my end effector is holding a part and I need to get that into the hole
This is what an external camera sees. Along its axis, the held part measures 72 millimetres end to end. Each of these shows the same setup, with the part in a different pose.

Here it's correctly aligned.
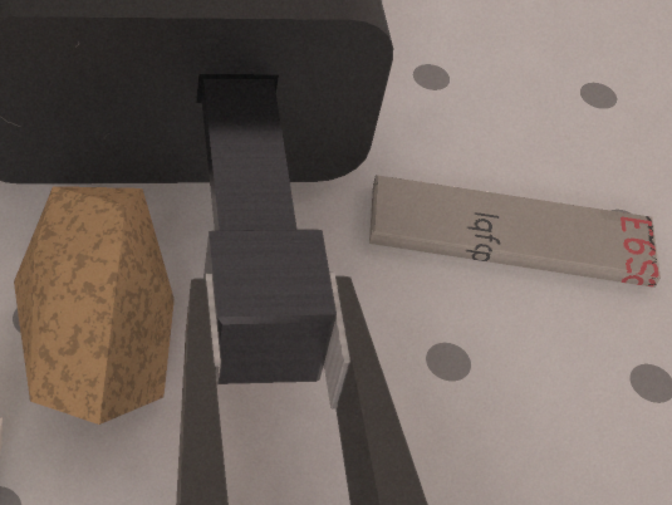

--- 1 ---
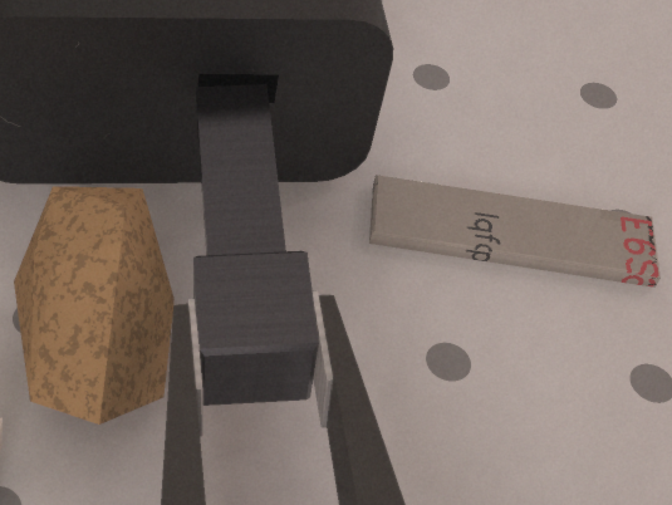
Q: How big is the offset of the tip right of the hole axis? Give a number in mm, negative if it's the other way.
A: -2

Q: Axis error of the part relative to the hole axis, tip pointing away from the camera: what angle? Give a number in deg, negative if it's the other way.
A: -4.5

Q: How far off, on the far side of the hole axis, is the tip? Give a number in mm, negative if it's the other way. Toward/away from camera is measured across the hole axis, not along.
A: -1

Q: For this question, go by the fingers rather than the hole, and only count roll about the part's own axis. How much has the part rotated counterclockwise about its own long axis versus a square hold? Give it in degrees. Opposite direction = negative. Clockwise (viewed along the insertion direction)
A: +0.1

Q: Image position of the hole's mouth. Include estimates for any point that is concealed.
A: [237, 88]

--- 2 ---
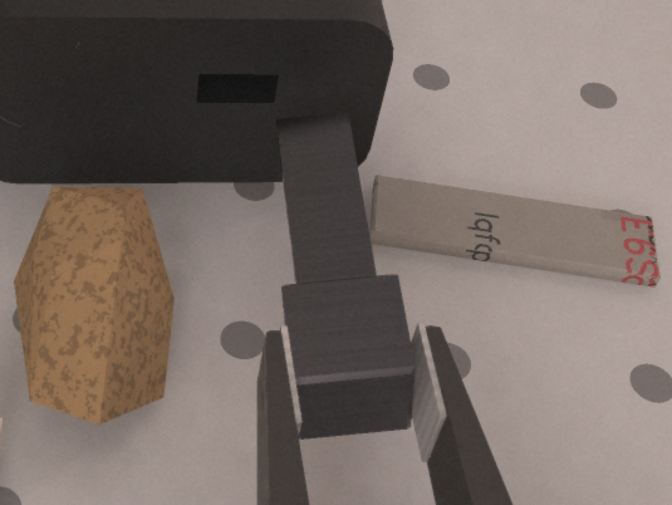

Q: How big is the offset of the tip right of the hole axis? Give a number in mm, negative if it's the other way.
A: +16

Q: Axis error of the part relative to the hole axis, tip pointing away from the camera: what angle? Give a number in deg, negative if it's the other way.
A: -0.7

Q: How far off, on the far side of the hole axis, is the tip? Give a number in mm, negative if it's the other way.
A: +3

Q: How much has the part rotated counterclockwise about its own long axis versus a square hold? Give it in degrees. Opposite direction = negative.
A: +9.5

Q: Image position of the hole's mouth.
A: [237, 88]

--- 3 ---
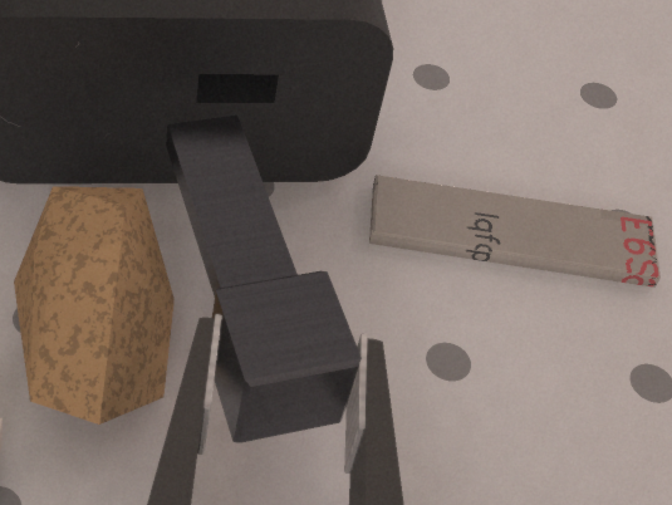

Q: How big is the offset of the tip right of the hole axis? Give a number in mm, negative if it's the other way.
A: -9

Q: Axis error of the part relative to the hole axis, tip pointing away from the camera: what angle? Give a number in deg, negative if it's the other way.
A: -2.4

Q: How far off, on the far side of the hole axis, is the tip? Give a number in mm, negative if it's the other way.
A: 0

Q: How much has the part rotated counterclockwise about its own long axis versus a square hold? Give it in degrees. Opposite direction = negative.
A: -0.5

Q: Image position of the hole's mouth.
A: [237, 88]

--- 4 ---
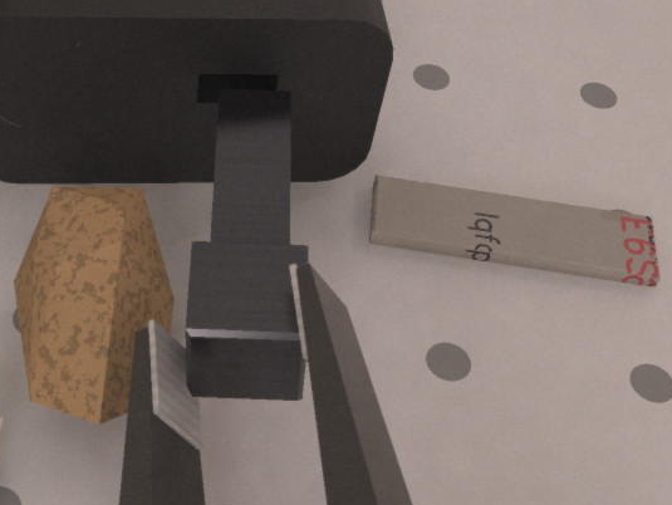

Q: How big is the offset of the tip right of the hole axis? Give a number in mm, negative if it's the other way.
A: +4

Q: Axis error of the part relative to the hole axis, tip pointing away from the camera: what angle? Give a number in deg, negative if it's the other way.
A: +1.4

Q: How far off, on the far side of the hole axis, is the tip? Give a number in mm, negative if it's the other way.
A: -1

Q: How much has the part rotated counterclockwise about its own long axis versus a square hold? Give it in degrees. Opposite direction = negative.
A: -29.2

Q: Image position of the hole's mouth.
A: [237, 88]

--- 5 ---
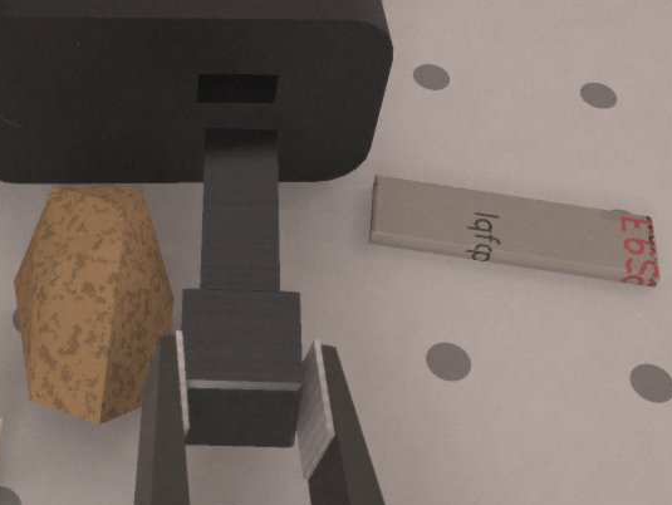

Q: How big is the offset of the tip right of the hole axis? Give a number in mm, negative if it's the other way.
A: -1

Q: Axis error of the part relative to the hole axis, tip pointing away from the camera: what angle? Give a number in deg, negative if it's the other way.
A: +1.1

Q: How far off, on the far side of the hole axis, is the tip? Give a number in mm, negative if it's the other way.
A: +4

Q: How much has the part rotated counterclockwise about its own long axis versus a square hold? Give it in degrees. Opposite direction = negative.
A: +11.8

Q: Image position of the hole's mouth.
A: [237, 88]

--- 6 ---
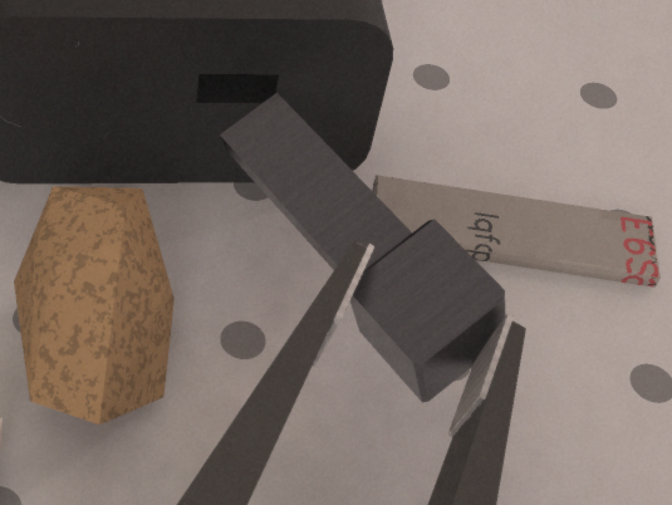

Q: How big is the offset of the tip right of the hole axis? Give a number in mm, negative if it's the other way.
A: +2

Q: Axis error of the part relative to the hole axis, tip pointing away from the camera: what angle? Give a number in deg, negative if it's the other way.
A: -6.3

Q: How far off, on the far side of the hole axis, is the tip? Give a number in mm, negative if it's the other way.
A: 0

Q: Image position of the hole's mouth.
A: [237, 88]

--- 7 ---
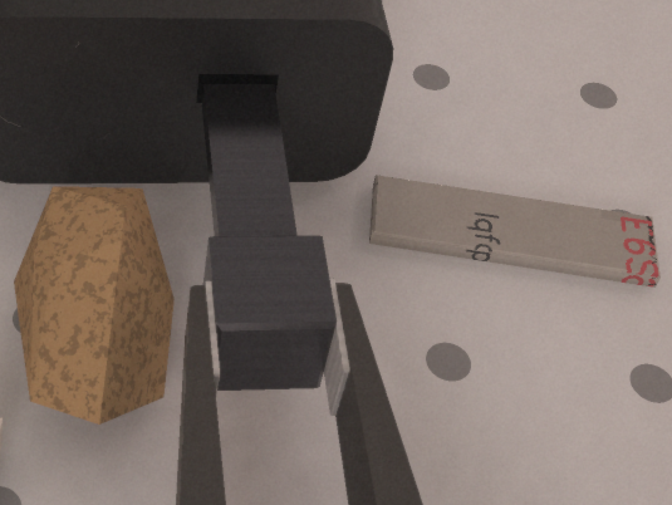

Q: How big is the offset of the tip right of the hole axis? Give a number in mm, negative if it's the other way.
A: 0

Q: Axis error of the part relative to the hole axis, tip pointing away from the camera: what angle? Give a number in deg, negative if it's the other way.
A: +0.2

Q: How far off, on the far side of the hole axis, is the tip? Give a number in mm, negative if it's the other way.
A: 0

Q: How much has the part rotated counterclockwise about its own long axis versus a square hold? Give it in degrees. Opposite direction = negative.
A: -0.1

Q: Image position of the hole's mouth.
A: [237, 88]
